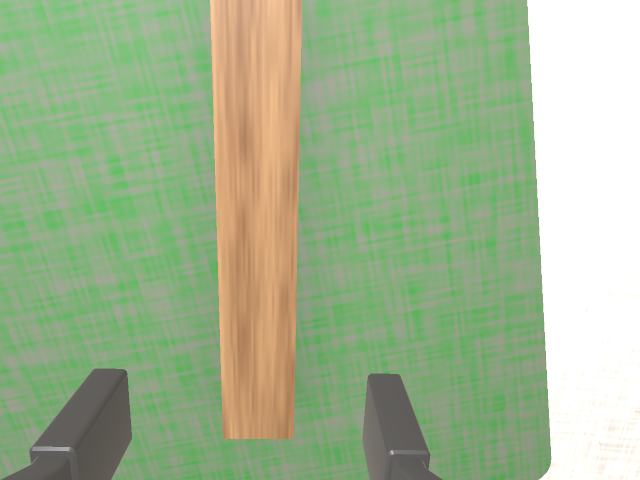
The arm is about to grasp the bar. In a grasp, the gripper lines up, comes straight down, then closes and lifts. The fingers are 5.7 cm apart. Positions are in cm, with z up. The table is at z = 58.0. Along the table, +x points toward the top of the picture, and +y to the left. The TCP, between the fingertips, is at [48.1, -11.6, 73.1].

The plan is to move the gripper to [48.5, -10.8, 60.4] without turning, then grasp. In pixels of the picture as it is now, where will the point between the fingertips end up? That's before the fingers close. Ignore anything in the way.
[258, 244]

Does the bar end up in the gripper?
Yes.
